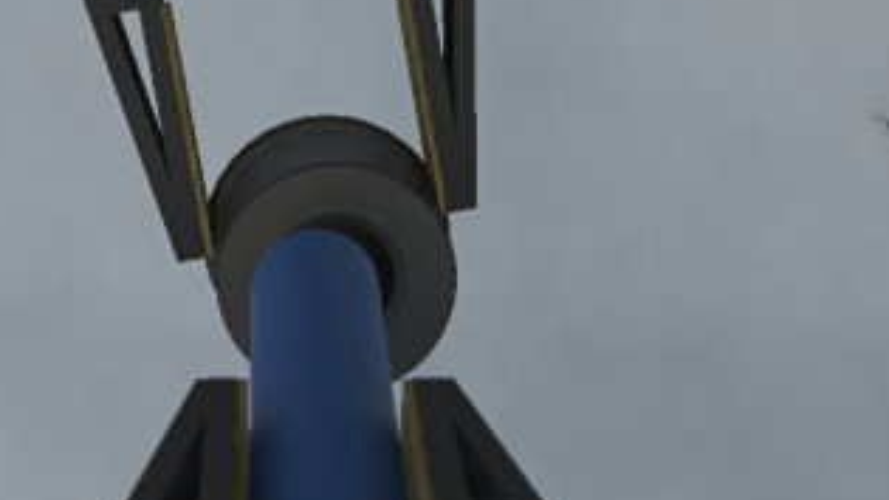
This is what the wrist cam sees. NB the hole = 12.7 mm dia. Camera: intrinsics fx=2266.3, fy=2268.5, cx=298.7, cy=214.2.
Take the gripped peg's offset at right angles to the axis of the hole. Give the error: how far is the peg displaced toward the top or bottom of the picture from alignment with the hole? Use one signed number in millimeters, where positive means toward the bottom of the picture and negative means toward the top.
-5.2 mm

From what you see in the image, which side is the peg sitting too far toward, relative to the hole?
The left

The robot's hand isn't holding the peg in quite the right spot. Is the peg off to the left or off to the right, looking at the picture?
It's off to the left.

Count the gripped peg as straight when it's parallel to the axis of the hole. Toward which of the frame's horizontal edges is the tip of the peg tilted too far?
Toward the top edge

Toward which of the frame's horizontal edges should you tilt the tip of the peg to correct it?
Toward the bottom edge
